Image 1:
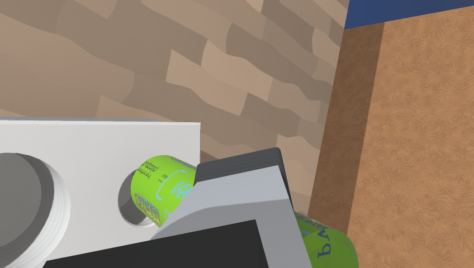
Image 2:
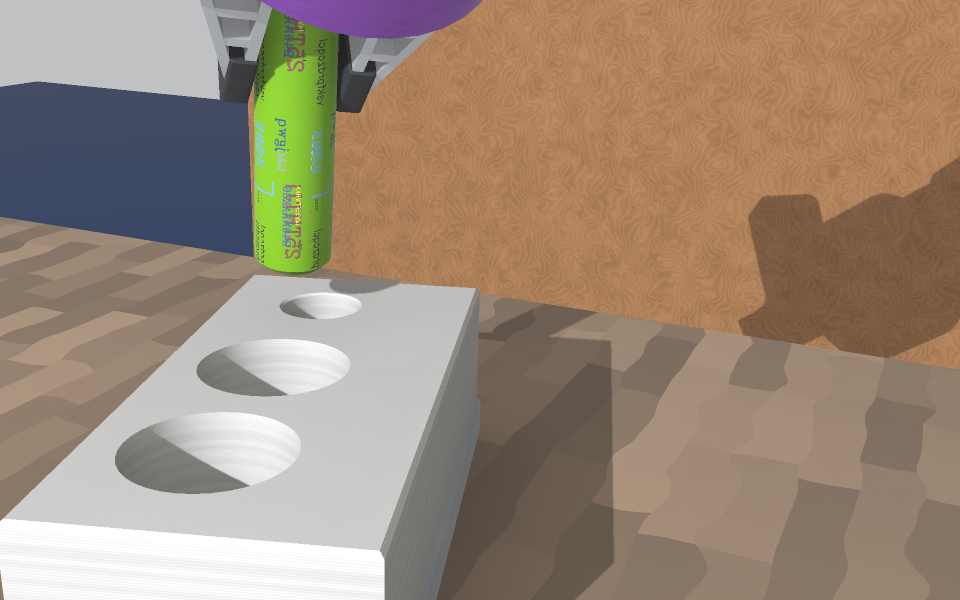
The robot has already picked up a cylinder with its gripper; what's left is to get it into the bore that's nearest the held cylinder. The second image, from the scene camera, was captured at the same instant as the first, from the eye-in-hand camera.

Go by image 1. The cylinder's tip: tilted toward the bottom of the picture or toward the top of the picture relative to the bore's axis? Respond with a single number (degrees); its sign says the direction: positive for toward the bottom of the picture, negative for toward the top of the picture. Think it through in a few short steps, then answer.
Tip at (159, 184)
10 mm back along its center line: (169, 191)
If it were straight, that would be at (174, 188)
The difference has a component of 4.2 px toward the bottom of the picture
At about 2.92 px/mm, that's 4.2 / 2.92 = 1.4 mm
Its back end leans asin(1.4 / 10) = 8° that way, so its tip points toward the top of the picture
Answer: -8
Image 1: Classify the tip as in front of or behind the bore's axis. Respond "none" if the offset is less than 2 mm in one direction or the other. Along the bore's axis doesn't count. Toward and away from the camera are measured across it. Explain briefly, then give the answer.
Image 1: tip at (159, 184), bore at (147, 196)
Image 2: tip at (293, 259), bore at (320, 305)
Let g be the gap along the axis, d the offset away from image 1's camera, and s the offset downward in image 1
s ≈ -5.8 mm
In image 1 it looks 2.8 mm out along the axis: 0.52 g + 0.85 d + 0.03 s = 2.8
In image 2 it looks 13.8 mm out along the axis: 0.95 g + 0.27 d - 0.18 s = 13.8
Solving: g = 15.0 mm, d = -5.7 mm
Answer: In front
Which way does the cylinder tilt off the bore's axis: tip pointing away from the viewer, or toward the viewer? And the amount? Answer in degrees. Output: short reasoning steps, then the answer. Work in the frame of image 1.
If it were straight, the cylinder would be seen about 33° from end-on
It's seen about 25° from end-on
Its back end leans 33 - 25 = 8° toward the viewer, so its tip points away from the viewer
Answer: Away, 8°
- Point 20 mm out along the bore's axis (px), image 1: (174, 205)
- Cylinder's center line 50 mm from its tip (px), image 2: (295, 101)
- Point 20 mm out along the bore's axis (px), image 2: (319, 242)
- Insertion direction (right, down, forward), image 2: [-0.03, 0.95, 0.32]
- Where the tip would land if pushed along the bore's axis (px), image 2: (294, 307)
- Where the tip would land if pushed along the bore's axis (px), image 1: (139, 179)
